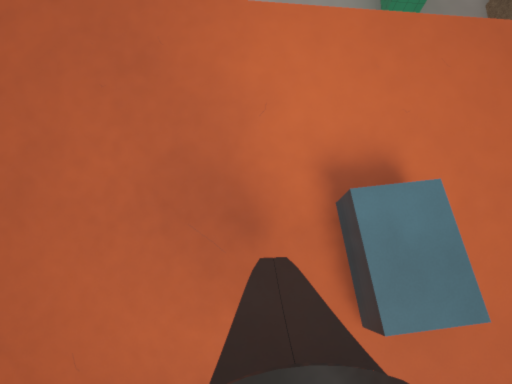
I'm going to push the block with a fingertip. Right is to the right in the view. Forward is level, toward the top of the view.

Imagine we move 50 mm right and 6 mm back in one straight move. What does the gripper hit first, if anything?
The block

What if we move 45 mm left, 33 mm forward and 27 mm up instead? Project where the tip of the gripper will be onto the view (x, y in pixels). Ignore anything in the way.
(179, 192)
